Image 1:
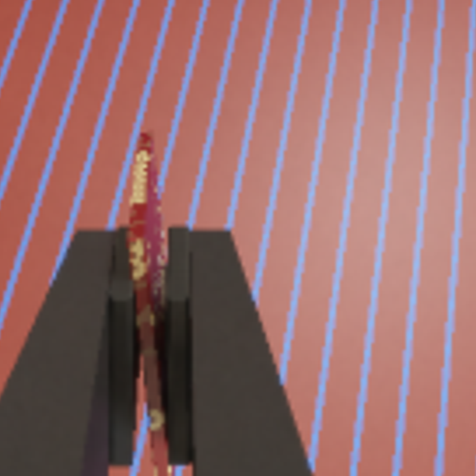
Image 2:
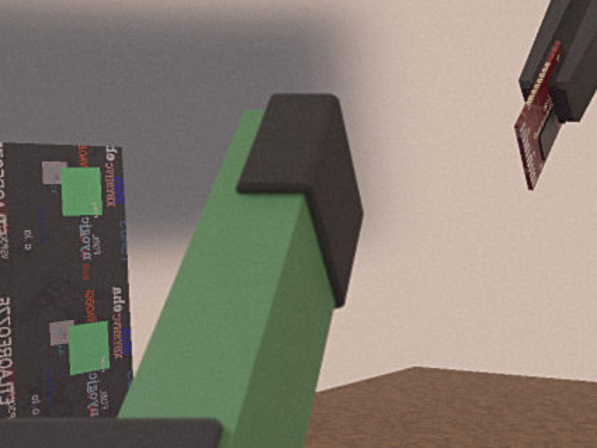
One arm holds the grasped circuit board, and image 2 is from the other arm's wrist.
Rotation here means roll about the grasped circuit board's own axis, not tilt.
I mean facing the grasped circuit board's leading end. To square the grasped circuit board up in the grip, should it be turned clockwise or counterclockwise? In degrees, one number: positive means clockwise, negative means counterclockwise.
-6
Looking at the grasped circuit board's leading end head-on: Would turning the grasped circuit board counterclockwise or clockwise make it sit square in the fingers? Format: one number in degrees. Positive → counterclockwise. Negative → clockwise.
6
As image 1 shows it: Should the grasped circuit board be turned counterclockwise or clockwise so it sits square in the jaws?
clockwise
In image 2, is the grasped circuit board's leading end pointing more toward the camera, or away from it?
toward
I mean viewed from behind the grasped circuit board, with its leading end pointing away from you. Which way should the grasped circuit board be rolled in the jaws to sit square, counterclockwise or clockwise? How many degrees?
6° clockwise
